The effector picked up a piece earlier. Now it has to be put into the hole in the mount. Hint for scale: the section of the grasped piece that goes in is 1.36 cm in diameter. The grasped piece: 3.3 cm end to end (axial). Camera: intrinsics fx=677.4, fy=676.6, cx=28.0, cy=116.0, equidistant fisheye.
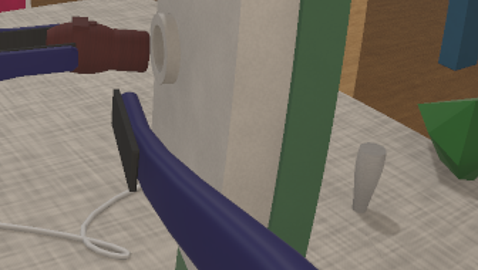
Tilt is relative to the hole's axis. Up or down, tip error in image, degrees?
Down 6.4°

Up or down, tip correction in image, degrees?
Up 6.4°

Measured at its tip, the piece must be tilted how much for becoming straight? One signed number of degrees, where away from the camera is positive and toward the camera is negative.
+4.0°

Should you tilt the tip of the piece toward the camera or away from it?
away

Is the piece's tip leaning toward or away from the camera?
It's leaning toward the camera.

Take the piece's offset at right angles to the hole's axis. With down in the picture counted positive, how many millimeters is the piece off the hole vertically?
1 mm
